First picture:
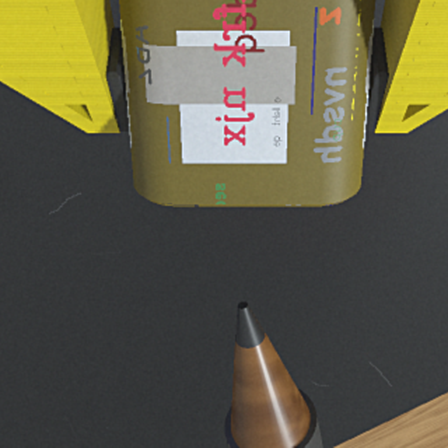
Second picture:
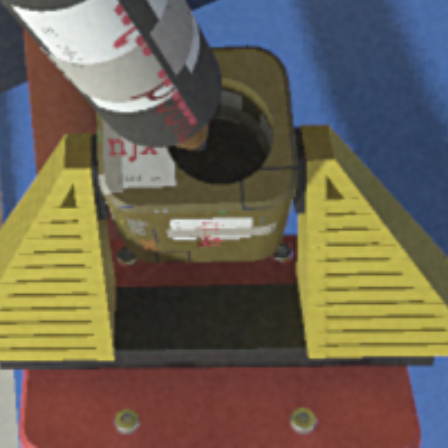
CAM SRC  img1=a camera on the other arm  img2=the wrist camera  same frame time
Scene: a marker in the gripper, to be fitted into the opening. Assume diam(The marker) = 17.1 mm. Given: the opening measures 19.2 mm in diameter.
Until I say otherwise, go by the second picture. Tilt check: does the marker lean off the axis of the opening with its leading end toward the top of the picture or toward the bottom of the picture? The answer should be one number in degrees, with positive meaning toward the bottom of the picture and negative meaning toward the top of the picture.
2
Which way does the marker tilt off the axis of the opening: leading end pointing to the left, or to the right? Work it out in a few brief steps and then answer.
Leading end at (199, 145)
50 mm back along its center line: (118, 27)
If it were straight, that would be at (192, 38)
The difference has a component of 73.8 px to the left
At about 8.51 px/mm, that's 73.8 / 8.51 = 8.7 mm
Its tail end leans asin(8.7 / 50) = 10° that way, so its leading end points to the right
Answer: Right
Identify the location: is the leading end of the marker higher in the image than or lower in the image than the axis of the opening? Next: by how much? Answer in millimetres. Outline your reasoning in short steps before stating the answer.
Leading end at (199, 145), opening at (217, 130)
Gap along the axis ≈ 22.2 mm
Pushed straight in, it lands at (202, 177)
Its miss has a component of 46.8 px toward the bottom of the picture
Scale that way ≈ 5.73 px/mm
Offset = 46.8 / 5.73 = 8.2 mm
Answer: Lower, 8.2 mm
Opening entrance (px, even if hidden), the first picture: (222, 162)
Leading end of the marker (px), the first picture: (242, 305)
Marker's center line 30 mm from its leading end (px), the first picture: (271, 426)
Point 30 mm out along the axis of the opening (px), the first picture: (224, 308)
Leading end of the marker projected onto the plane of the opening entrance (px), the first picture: (242, 190)
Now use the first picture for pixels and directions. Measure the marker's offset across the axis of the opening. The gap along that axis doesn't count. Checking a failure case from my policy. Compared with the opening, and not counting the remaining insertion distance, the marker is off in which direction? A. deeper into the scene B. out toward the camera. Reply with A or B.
B
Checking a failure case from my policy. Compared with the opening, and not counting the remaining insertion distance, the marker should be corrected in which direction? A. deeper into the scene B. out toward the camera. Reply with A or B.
A
